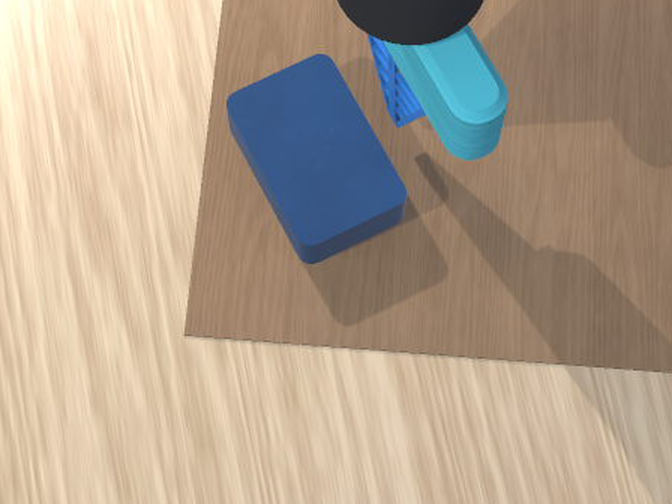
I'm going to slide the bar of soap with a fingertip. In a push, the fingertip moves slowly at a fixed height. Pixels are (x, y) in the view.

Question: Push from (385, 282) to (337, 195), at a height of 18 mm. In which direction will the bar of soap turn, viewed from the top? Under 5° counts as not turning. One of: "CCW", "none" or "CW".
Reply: none
